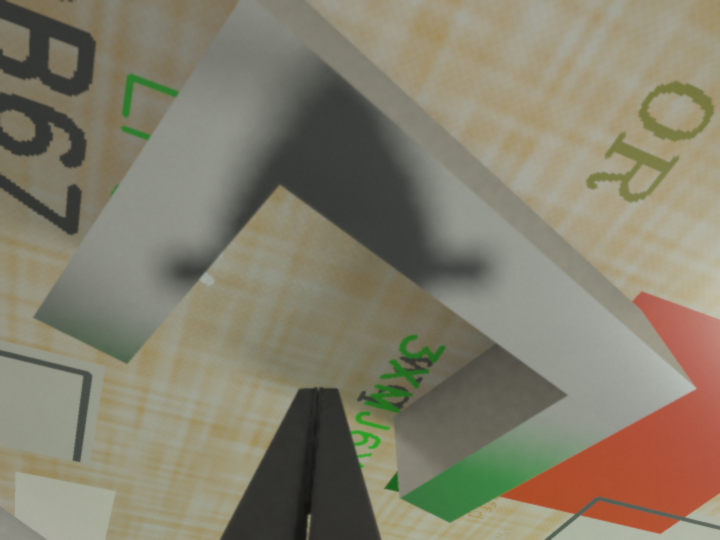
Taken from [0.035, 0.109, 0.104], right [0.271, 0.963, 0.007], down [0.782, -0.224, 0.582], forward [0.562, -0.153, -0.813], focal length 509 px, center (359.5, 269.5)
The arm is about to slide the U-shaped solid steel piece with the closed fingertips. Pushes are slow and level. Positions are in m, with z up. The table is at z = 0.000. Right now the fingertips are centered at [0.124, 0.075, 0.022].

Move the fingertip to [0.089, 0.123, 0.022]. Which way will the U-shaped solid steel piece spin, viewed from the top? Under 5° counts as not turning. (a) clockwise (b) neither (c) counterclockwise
b

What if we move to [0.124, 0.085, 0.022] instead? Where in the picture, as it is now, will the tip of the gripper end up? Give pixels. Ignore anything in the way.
[362, 384]
